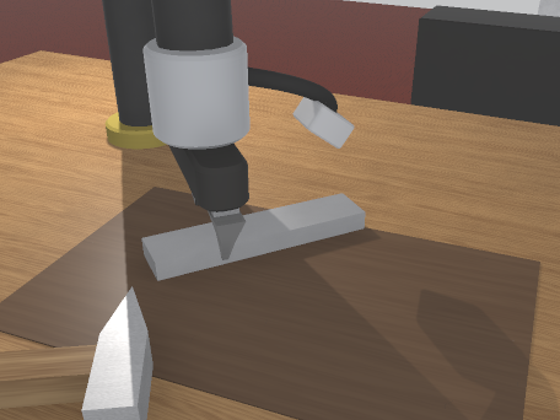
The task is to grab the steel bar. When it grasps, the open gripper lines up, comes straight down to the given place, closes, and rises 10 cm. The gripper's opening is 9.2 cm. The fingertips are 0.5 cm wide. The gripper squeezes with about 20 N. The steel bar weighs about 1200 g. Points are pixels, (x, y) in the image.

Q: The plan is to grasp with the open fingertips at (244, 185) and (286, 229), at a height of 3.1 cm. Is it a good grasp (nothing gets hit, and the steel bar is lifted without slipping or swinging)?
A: No.
